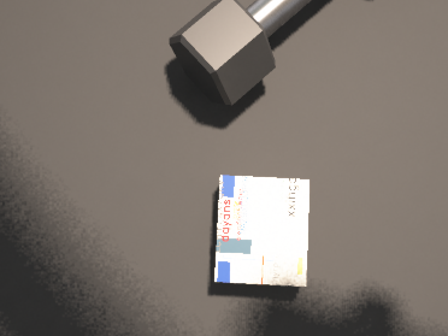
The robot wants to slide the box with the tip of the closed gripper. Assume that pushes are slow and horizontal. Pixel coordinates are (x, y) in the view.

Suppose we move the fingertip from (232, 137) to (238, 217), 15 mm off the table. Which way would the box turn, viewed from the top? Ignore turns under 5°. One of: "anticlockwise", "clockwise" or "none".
anticlockwise
